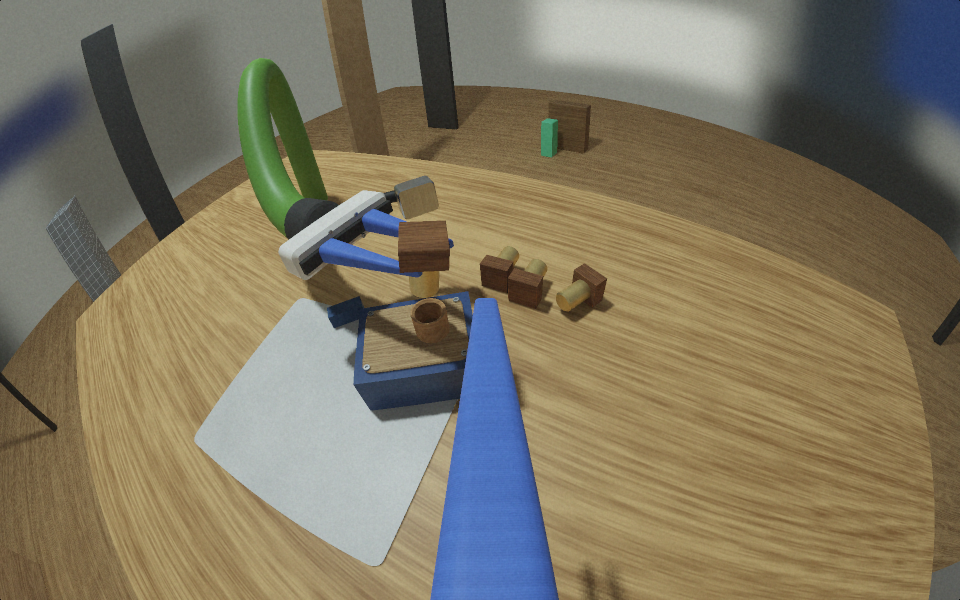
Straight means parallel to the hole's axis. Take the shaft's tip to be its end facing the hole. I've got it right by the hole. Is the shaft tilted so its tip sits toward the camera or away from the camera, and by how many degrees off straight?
Tip away from the camera, 5°
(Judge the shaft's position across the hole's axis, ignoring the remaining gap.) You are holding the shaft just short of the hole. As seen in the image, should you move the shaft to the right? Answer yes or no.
No
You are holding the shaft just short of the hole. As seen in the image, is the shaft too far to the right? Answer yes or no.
Yes
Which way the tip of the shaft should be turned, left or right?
It should be turned to the right.
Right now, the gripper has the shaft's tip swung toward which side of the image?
Left
